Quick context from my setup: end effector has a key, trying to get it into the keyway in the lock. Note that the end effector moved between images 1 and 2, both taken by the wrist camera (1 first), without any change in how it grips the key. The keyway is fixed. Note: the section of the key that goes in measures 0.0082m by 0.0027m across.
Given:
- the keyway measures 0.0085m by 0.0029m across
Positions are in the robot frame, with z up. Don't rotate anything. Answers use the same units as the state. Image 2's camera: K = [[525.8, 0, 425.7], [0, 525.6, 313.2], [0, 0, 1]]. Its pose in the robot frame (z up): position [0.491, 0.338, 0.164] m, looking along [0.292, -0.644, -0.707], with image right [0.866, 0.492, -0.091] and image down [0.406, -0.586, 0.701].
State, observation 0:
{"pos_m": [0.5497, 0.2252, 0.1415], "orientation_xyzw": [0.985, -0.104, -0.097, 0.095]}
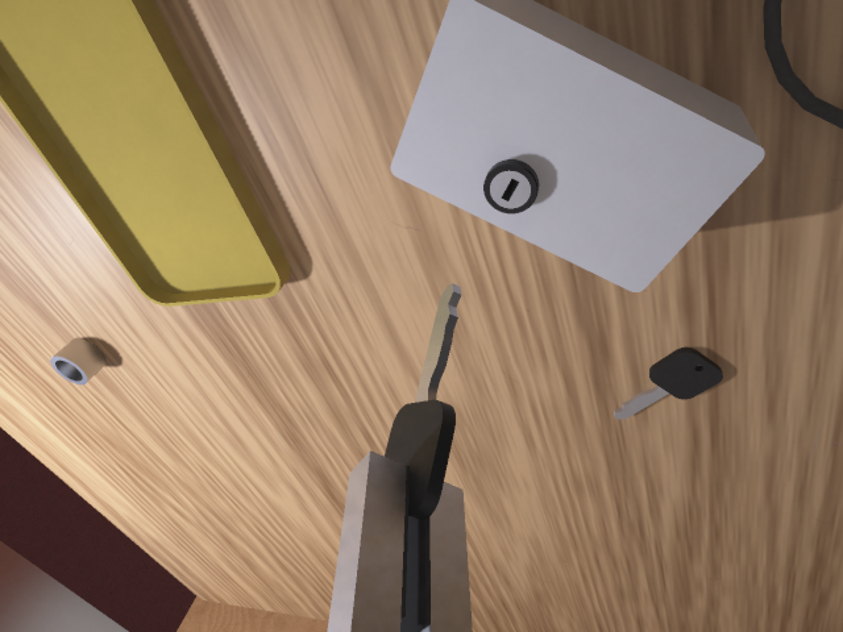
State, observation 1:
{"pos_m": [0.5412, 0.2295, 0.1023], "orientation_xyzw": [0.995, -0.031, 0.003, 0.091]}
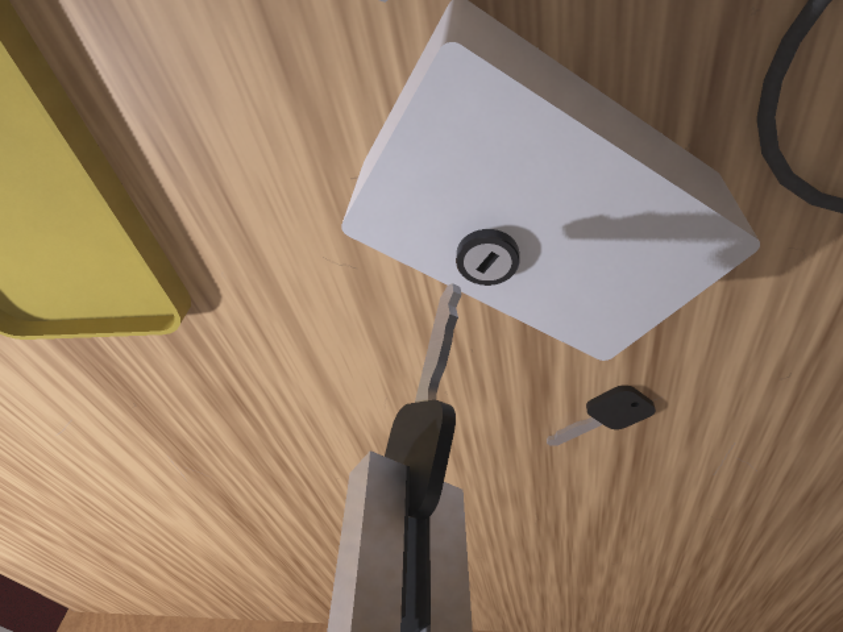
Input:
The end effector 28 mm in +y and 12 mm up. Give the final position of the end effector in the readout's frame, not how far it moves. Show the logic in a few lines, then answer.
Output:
Now at [0.5412, 0.2295, 0.1023]
Move by [0.0000, 0.0280, 0.0120]
x: 0.5412 + 0.0000 = 0.5412
y: 0.2295 + 0.0280 = 0.2575
z: 0.1023 + 0.0120 = 0.1143
Final answer: [0.5412, 0.2575, 0.1143]

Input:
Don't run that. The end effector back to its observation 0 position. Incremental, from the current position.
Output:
[0.0085, -0.0043, 0.0392]

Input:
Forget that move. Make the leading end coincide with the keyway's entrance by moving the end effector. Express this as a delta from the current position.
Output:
[0.0094, 0.0024, -0.0144]
